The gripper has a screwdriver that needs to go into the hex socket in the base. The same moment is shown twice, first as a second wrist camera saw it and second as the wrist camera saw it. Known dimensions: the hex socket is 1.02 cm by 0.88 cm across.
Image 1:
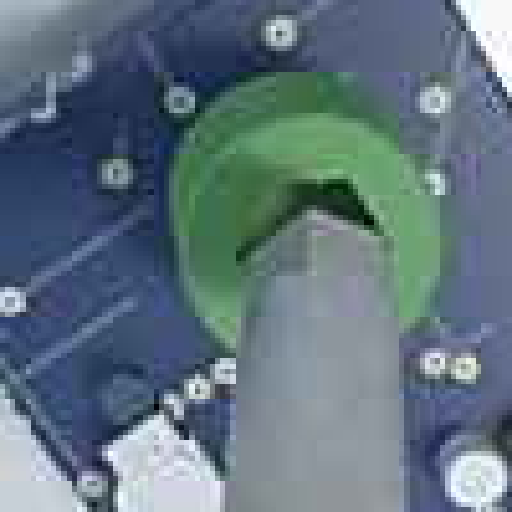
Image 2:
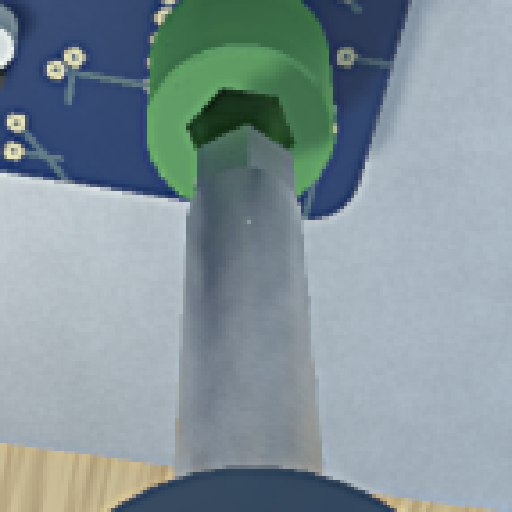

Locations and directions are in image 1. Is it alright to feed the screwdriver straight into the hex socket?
Not yet. Swing the screwdriver's tail end 9° right and 4° toward the camera, pivoting on its leading end. Turn it 23° counterclockwise, as seen from its tail end. Then push it straight in.
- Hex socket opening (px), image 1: [312, 249]
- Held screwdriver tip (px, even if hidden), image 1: [322, 277]
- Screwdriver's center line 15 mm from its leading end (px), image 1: [318, 384]
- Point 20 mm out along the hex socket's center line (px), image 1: [350, 348]
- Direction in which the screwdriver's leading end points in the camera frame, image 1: [0.00, -0.58, 0.82]
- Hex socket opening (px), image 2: [240, 134]
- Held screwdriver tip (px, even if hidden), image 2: [243, 174]
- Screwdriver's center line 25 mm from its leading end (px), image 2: [245, 305]
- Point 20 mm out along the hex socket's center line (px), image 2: [242, 265]
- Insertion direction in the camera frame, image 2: [0.00, -0.71, 0.71]
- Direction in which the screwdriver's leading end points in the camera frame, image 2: [0.00, -0.58, 0.82]
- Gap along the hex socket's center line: 7 mm
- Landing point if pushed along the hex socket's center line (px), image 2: [242, 134]
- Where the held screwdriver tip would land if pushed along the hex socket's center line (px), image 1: [310, 247]
